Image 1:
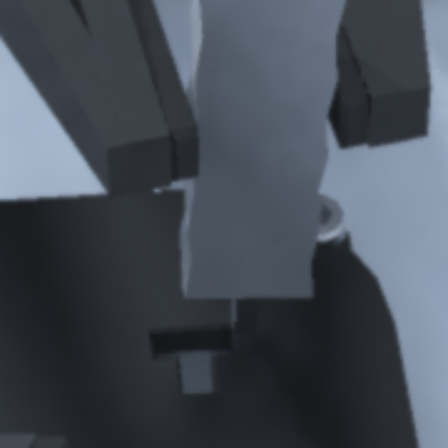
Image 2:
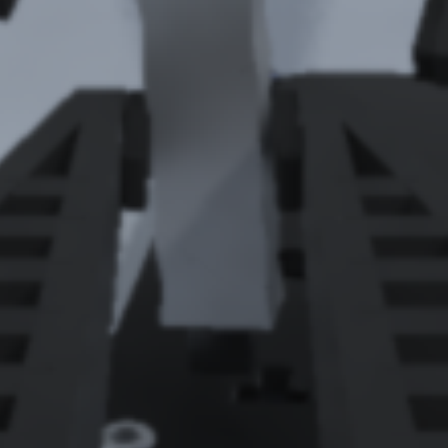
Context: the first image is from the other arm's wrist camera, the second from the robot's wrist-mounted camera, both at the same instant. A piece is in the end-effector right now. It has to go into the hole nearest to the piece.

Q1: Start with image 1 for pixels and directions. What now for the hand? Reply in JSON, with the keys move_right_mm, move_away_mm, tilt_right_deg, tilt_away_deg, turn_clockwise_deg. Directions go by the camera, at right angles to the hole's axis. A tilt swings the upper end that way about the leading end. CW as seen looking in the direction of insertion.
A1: {"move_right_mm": -3.8, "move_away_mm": -2.7, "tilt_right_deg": -2, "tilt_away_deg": 0, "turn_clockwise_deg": -3}
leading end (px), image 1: (242, 308)
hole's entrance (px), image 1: (195, 359)
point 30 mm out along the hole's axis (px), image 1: (197, 101)
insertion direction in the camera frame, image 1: [-0.07, 0.58, 0.81]
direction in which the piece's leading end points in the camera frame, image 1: [-0.10, 0.58, 0.81]
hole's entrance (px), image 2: (273, 383)
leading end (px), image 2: (226, 360)
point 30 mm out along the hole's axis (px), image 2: (268, 88)
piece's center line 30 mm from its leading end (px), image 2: (207, 59)
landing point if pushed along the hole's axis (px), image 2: (227, 392)
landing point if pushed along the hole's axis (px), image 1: (241, 335)
